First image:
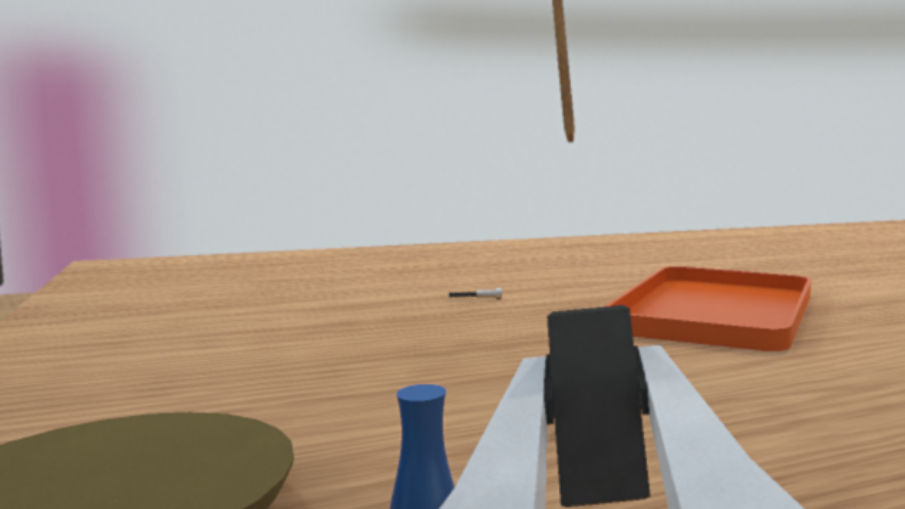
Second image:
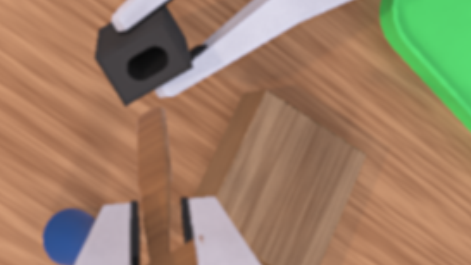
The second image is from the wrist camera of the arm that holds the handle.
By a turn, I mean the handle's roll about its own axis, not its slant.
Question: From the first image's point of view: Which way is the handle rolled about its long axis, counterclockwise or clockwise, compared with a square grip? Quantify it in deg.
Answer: 27° clockwise
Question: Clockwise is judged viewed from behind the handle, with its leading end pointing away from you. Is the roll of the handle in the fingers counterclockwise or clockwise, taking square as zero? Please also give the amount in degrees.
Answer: 27° counterclockwise
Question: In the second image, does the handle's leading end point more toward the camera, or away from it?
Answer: away
